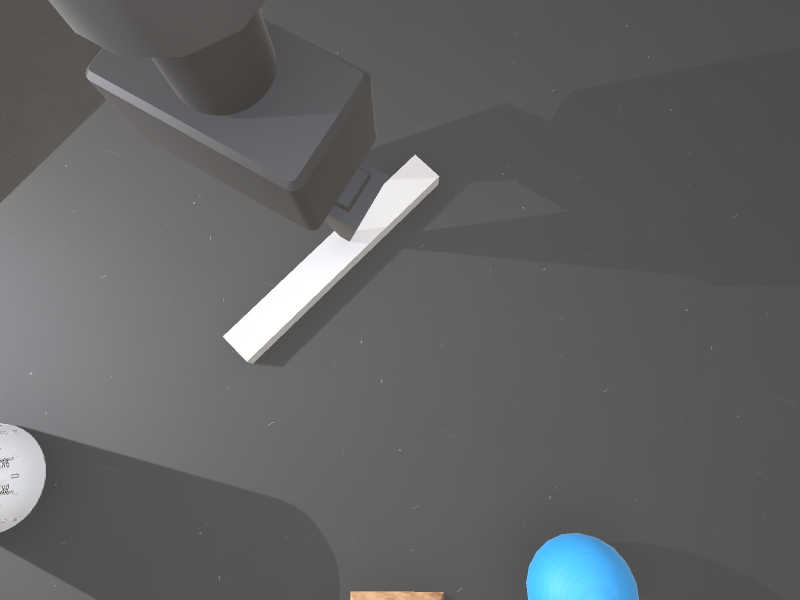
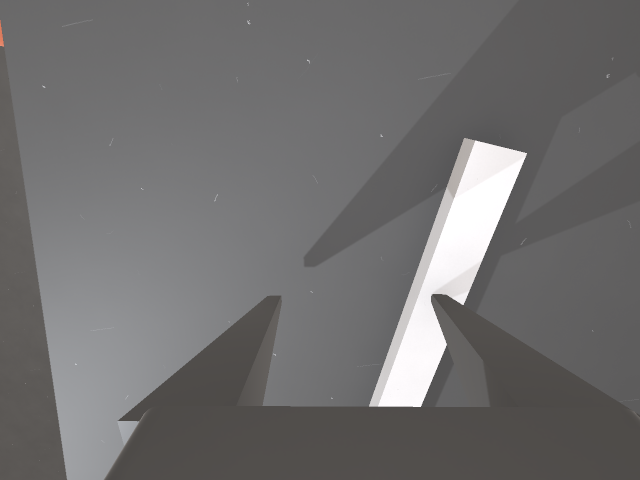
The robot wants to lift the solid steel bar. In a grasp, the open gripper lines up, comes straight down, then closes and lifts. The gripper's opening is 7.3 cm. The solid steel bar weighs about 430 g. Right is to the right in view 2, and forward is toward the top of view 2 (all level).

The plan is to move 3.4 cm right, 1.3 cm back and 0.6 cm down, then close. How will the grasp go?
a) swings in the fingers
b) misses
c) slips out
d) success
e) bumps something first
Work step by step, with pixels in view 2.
Open fingertips: [349, 315] and [493, 315]
Their height above the table: 0.9 cm
Way in: clear.
The fingers overlap it by 0.5 cm from their tips.
Width at the pads: 2.4 cm
Once gripped, the pads press on it about 15° from head-on.
Weight: about 430 g
Center of mass: [429, 314], 0.1 cm horizontally from the middle of where it's gripped
The pads can hold that.
Answer: d

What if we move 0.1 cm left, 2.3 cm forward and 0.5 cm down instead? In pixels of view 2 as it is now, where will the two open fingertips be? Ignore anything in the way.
[278, 250] and [430, 248]
